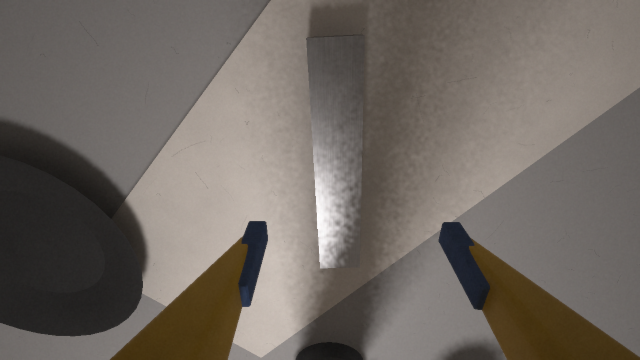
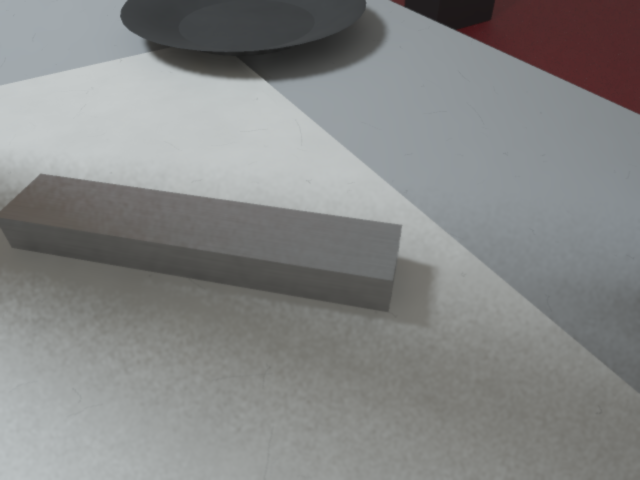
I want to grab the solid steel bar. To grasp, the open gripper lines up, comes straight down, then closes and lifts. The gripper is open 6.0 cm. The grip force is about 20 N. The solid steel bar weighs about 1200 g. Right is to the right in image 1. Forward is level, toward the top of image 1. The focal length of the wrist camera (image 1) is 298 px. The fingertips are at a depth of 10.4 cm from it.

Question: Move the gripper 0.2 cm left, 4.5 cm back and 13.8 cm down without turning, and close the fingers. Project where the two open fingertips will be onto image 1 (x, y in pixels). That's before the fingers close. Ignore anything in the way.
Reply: (298, 173) and (370, 173)

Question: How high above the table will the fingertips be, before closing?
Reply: 1.2 cm

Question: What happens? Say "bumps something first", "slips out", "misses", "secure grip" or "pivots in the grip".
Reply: secure grip

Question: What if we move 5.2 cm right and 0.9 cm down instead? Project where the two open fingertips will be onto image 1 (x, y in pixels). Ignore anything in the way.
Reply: (410, 217) and (572, 218)

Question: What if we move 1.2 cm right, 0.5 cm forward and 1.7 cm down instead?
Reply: (304, 194) and (456, 195)

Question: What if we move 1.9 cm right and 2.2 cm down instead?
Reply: (323, 198) and (468, 198)

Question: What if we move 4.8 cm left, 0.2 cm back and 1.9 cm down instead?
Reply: (159, 204) and (304, 205)

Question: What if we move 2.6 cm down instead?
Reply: (278, 193) and (418, 193)

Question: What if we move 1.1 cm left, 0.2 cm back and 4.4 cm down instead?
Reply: (260, 178) and (384, 178)

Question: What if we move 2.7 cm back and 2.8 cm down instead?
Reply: (282, 241) and (409, 241)
